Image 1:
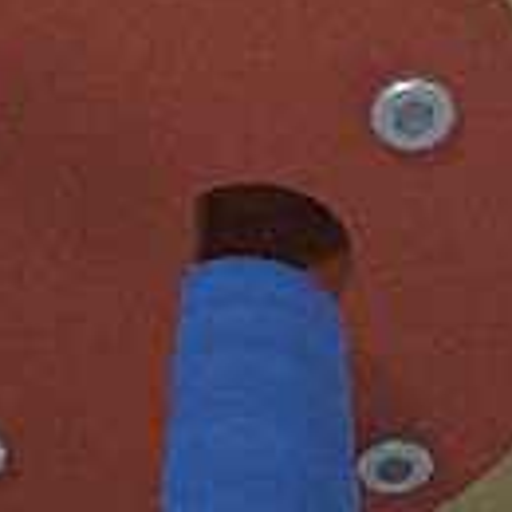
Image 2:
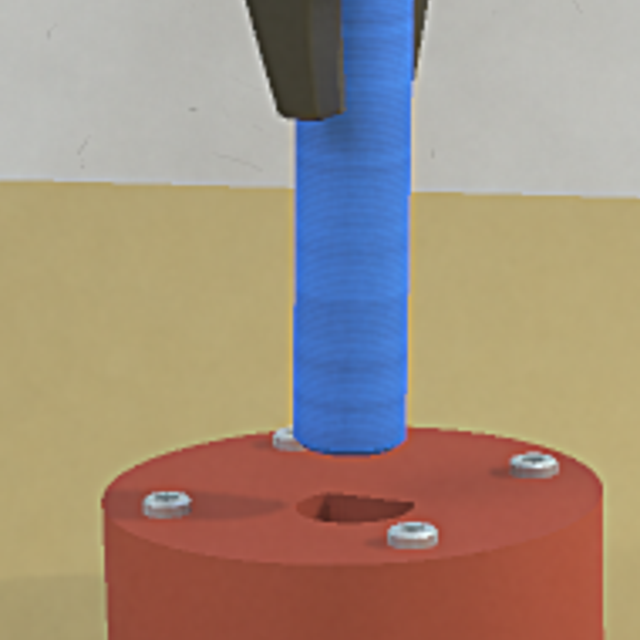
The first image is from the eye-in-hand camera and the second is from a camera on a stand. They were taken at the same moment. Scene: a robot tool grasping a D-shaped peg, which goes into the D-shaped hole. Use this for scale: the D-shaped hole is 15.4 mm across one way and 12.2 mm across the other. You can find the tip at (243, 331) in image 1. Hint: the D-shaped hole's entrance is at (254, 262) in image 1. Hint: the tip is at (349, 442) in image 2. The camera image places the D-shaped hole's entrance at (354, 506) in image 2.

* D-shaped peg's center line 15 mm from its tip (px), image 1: (240, 450)
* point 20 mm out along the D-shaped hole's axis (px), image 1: (250, 417)
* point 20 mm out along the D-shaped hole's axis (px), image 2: (350, 356)
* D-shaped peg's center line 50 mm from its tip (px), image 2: (354, 59)
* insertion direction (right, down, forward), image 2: [0.02, 0.94, 0.34]
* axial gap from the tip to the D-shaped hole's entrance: 8.4 mm
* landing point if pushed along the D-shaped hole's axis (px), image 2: (351, 504)
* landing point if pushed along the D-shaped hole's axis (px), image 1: (245, 271)
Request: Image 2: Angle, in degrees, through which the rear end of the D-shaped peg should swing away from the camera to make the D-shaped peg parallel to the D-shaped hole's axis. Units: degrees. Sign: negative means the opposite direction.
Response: 1
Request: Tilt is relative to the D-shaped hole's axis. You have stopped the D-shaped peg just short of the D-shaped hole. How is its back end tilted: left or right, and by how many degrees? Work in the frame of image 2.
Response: Right, 2°
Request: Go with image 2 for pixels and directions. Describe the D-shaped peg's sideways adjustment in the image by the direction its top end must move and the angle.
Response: Left, 2°
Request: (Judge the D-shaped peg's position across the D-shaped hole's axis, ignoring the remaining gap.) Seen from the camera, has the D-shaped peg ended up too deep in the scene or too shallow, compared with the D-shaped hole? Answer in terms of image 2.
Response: Too deep
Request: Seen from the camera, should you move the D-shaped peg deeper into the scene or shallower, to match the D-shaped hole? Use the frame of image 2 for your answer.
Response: Shallower
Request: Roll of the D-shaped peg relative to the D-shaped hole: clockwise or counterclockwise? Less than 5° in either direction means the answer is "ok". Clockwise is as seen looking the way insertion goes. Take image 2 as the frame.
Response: ok
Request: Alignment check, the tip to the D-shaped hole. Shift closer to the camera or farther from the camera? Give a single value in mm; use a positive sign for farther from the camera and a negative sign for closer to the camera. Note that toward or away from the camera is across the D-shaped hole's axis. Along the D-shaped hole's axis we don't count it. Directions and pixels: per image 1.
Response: -0.9
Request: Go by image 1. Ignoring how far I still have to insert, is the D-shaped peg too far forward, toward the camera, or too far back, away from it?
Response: It's too far back.
